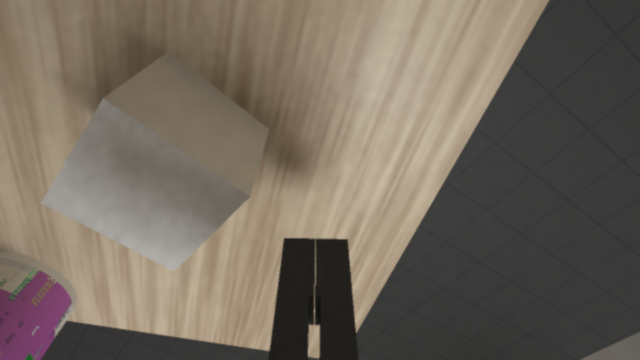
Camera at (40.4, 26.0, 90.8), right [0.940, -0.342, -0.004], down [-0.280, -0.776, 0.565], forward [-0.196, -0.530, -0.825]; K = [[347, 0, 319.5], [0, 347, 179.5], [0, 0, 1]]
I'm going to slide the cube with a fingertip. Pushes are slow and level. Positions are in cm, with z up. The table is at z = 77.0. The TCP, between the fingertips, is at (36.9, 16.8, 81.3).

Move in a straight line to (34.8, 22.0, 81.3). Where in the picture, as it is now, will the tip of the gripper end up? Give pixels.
(197, 158)

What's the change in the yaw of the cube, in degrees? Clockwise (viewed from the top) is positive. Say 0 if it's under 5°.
-42
